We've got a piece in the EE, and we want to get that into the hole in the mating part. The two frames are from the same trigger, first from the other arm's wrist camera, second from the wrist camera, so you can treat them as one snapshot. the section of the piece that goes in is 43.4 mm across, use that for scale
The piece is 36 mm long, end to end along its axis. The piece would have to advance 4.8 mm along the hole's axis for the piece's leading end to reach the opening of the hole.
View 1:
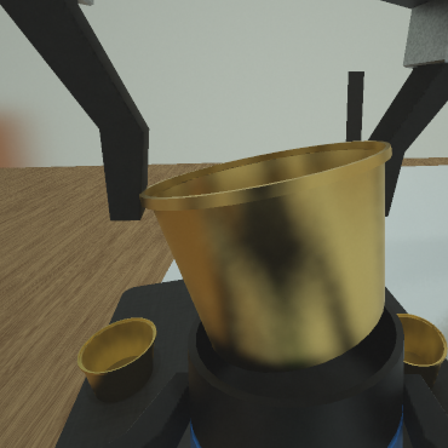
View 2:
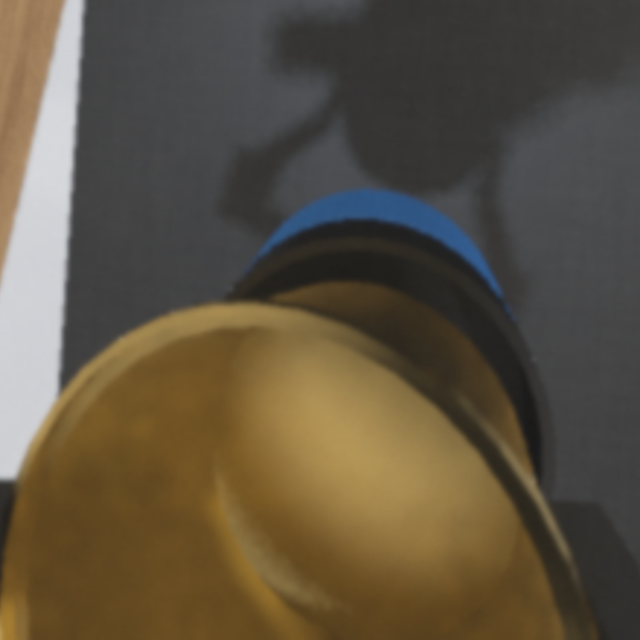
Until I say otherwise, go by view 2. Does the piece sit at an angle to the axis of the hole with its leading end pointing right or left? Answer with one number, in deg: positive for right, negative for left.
11

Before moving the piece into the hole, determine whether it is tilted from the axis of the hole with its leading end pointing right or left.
Right

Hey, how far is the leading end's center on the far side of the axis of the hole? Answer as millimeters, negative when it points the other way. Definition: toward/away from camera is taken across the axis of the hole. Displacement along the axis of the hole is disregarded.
0.5
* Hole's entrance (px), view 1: [297, 319]
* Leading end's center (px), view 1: [297, 301]
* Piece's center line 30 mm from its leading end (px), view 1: [274, 187]
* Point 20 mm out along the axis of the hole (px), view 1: [296, 242]
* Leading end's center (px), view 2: [358, 456]
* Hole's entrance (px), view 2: [360, 435]
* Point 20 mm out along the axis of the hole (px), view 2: [352, 519]
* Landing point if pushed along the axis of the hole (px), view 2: [360, 439]
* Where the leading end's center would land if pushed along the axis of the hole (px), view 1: [297, 320]
